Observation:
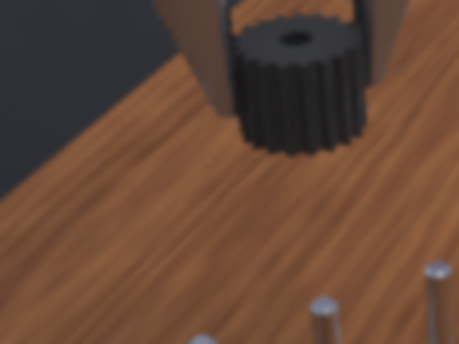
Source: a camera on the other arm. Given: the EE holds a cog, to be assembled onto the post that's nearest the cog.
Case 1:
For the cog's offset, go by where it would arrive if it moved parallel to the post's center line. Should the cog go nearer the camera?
Yes
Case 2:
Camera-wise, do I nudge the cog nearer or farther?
nearer
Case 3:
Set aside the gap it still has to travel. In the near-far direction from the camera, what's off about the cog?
It's too far from the camera.
